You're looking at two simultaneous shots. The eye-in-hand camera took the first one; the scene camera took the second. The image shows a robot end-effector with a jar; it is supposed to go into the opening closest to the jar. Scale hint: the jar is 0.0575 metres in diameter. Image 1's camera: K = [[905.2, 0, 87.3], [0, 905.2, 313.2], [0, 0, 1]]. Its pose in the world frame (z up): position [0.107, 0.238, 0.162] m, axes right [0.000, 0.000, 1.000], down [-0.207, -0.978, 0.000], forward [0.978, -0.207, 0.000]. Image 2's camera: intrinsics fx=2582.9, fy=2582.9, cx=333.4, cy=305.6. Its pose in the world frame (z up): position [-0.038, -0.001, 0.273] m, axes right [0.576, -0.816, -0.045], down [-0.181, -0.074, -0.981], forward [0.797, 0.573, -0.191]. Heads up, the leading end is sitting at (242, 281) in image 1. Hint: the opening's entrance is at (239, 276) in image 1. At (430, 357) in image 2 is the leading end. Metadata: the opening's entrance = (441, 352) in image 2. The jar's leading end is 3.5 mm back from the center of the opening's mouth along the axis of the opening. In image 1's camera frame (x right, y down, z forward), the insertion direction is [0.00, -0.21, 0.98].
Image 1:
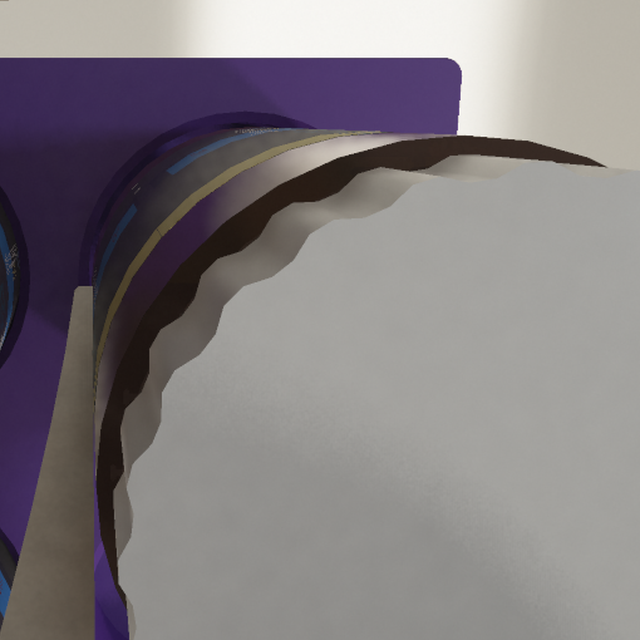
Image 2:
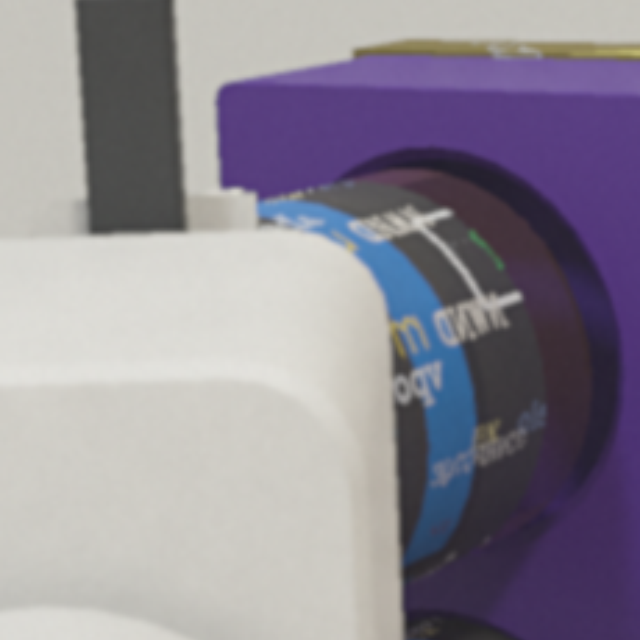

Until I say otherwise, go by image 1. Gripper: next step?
It's lined up and straight, so slide it straight in.
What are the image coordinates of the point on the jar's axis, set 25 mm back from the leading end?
(268, 307)
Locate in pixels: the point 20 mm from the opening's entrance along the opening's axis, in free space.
(258, 296)
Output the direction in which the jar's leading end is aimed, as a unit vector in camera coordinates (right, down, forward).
[0.00, -0.21, 0.98]
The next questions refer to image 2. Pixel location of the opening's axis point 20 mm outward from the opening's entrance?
(366, 379)
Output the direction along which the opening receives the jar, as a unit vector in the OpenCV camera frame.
[0.58, -0.18, 0.80]
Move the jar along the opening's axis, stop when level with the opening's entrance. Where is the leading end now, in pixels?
(443, 353)
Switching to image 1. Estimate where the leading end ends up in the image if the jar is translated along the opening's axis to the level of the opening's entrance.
(239, 278)
